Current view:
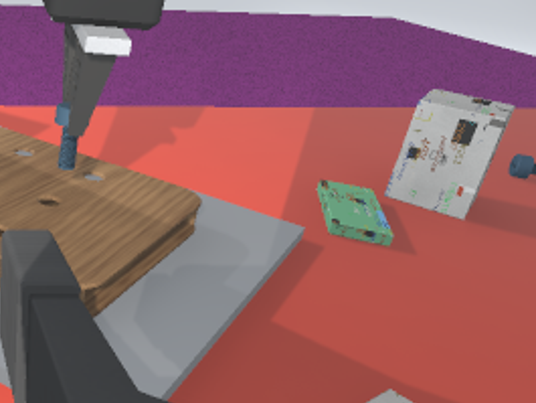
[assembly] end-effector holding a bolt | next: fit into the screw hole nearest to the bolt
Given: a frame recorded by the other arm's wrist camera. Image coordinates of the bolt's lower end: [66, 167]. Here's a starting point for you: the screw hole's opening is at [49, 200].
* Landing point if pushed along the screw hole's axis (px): [60, 203]
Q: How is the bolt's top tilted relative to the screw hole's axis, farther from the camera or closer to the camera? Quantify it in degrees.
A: Hard to tell from this view: somewhere between 18° closer and 13° farther. A closer look or another angle would help.
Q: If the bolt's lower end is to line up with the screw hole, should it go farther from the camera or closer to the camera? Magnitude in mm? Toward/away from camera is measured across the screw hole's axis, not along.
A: Can't tell exactly from this view: somewhere between 6.0 mm closer and 4.0 mm farther. I'd look again from closer, or from another side.
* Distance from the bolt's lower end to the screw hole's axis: 5.3 mm
